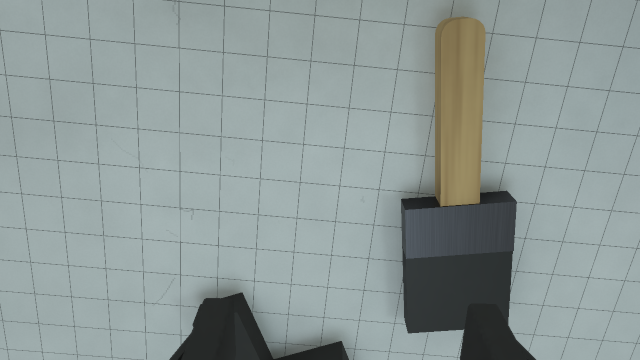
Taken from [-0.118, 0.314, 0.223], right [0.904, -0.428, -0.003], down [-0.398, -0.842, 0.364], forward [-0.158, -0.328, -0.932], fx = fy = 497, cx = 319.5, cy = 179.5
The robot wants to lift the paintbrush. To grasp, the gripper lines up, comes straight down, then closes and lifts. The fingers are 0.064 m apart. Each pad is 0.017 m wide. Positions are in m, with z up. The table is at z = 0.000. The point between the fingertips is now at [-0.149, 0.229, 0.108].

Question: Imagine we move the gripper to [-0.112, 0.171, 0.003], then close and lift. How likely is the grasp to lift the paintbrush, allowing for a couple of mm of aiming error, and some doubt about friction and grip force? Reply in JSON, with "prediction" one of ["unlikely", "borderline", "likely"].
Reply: {"prediction": "likely"}
